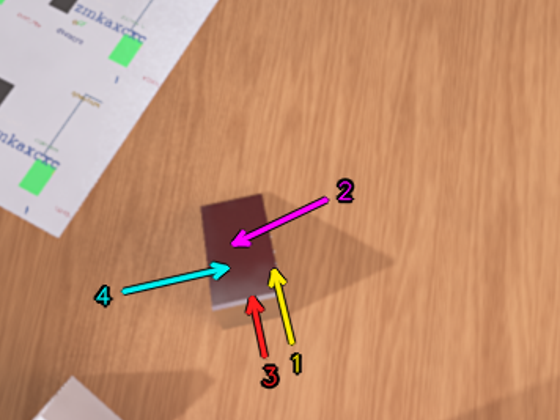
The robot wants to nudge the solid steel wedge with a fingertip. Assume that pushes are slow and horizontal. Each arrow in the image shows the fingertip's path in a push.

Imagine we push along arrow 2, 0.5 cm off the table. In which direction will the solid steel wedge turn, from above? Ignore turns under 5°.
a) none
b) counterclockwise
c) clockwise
b

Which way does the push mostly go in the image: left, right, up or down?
left

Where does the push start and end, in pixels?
From [325, 199] to [234, 243]
